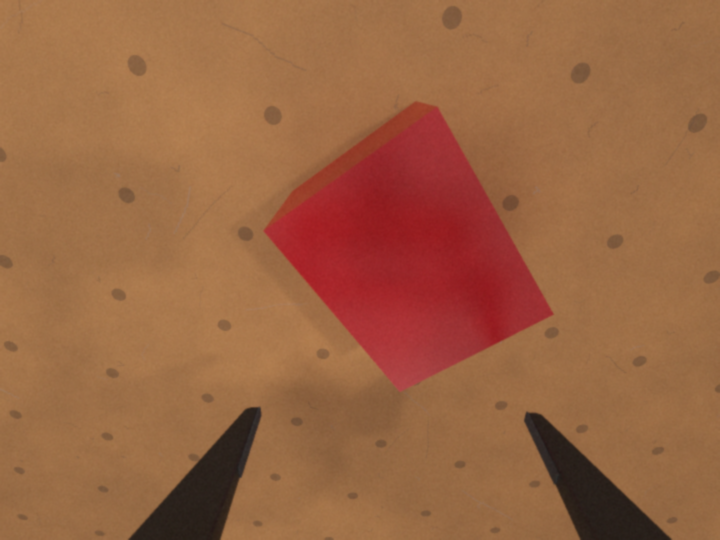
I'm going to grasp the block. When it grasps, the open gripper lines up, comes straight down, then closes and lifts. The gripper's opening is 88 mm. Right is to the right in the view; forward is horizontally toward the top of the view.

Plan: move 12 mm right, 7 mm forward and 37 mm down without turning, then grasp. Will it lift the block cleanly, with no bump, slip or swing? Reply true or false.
false
